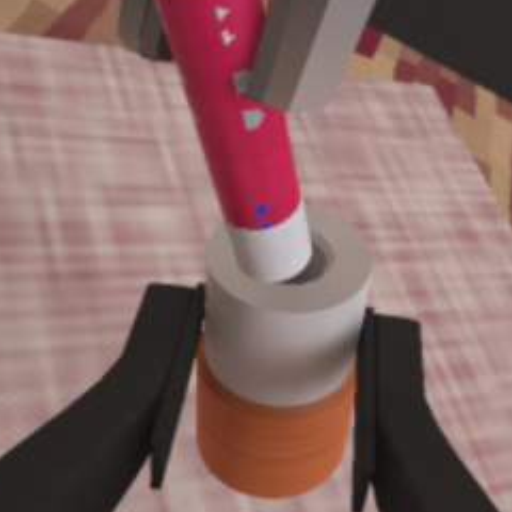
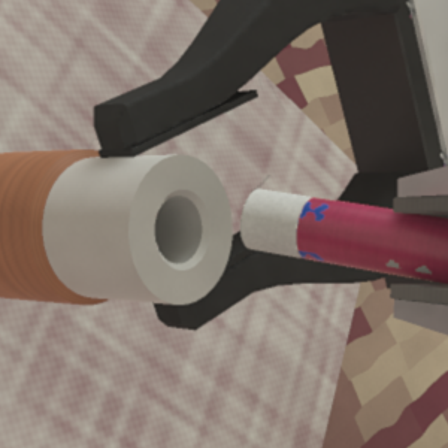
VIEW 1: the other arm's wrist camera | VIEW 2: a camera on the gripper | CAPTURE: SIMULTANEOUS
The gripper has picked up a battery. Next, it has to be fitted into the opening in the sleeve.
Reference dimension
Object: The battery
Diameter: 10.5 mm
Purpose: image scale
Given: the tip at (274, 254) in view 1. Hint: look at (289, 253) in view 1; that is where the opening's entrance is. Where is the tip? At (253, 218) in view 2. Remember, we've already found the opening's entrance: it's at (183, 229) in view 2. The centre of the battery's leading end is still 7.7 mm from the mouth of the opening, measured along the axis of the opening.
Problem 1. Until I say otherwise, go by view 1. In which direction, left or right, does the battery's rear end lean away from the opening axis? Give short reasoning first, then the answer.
Tip at (274, 254)
30 mm back along its center line: (229, 79)
If it were straight, that would be at (291, 58)
The difference has a component of 58.2 px left
At about 8.92 px/mm, that's 58.2 / 8.92 = 6.5 mm
Its rear end leans asin(6.5 / 30) = 13° that way, so its tip points right
Final answer: Left
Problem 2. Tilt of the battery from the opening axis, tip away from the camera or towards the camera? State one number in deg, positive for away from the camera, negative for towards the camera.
8
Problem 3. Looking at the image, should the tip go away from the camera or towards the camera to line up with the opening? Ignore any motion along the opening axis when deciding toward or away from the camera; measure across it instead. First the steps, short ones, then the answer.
View 1: tip at (274, 254), opening at (289, 253)
View 2: tip at (253, 218), opening at (183, 229)
Let g be the gap along the axis, d the offset away from view 1's camera, and s the offset to the right in view 1
s ≈ -2.2 mm
In view 1 it looks -0.3 mm out along the axis: 0.75 g + 0.66 d + 0.01 s = -0.3
In view 2 it looks 12.0 mm out along the axis: 0.73 g - 0.61 d - 0.31 s = 12.0
Solving: g = 7.8 mm, d = -9.3 mm
Final answer: Away
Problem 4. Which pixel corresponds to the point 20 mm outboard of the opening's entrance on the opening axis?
(300, 145)
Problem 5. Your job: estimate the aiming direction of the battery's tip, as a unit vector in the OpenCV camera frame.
[0.11, 0.65, 0.75]
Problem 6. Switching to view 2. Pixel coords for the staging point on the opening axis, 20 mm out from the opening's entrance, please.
(274, 232)
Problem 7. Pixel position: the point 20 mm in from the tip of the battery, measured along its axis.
(359, 236)
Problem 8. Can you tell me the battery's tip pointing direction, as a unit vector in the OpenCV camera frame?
[-0.90, -0.17, 0.39]
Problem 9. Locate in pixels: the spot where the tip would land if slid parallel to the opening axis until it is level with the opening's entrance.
(219, 218)
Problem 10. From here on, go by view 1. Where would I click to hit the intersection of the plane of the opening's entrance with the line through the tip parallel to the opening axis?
(271, 294)
